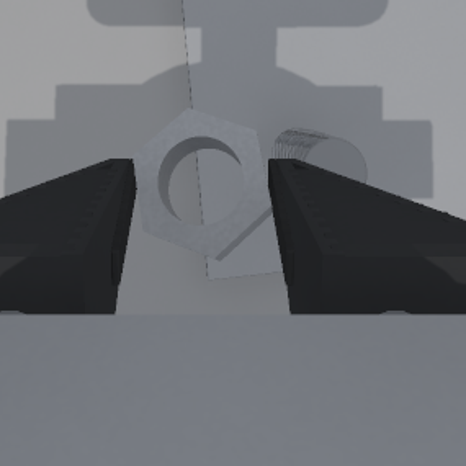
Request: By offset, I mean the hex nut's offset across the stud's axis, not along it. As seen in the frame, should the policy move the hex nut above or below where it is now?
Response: Above
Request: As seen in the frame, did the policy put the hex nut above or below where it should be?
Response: Below
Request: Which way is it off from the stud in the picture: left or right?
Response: Left
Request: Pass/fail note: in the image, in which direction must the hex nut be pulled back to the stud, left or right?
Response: Right
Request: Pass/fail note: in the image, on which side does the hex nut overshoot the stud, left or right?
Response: Left
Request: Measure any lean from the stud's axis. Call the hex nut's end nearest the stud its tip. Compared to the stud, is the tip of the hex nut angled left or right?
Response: Right.
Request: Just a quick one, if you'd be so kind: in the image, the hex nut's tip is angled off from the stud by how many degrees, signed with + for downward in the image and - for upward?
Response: +14°
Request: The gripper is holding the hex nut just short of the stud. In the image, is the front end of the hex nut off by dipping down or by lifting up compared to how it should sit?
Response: down
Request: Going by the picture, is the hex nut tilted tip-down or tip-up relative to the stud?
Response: tip-down
